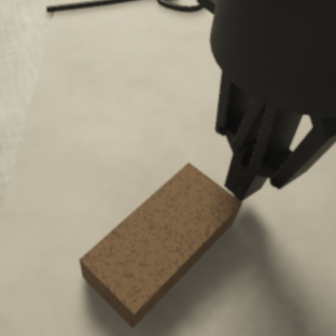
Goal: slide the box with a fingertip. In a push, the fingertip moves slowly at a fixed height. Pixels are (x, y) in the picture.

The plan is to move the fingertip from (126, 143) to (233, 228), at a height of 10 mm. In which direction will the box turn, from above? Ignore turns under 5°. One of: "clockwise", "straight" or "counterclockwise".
clockwise
